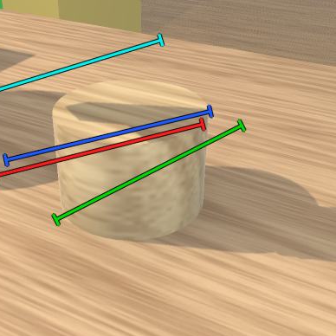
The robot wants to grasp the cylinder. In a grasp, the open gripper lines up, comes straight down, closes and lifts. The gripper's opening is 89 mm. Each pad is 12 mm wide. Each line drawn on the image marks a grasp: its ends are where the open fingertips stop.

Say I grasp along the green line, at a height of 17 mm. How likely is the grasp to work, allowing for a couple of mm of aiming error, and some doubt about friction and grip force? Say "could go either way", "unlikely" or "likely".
likely
